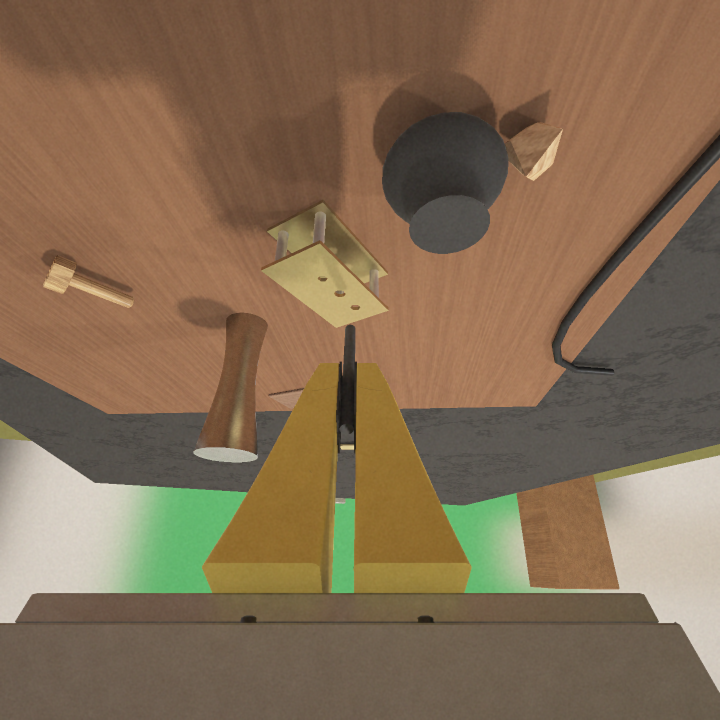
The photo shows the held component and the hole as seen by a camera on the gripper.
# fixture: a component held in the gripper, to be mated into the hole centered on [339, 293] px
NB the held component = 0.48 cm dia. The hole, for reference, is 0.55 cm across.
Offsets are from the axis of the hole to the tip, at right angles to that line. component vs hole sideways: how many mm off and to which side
5.6 mm, right
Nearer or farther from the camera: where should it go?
farther
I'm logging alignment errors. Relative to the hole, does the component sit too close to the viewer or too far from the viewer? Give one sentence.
It sits too close to the viewer.
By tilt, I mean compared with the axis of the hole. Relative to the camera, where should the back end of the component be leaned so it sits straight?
Away from the camera
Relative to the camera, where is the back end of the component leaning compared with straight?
Toward the camera
